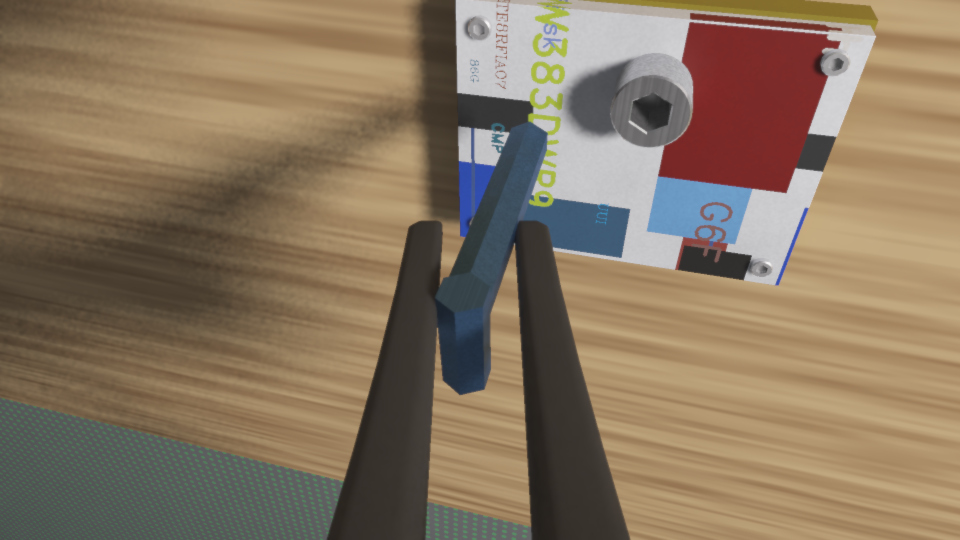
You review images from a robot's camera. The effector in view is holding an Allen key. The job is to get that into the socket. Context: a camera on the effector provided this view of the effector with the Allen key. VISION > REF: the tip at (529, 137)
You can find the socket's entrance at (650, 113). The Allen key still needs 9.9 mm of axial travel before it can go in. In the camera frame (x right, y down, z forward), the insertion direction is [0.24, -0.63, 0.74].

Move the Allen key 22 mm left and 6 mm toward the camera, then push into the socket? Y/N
No. That move goes the wrong way. Swing the Allen key's rear end 4.6 degrees toward the camera, pivoting on its tip. Shift the Allen key 22 mm right and 6 mm toward the camera. Then guide it straight in.
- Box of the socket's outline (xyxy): [630, 94, 671, 132]
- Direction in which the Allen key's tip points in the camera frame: [0.26, -0.68, 0.68]
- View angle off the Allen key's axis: 35.8 degrees
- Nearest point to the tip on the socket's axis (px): (647, 138)
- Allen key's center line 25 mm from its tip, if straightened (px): (502, 209)
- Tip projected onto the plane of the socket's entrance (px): (538, 114)
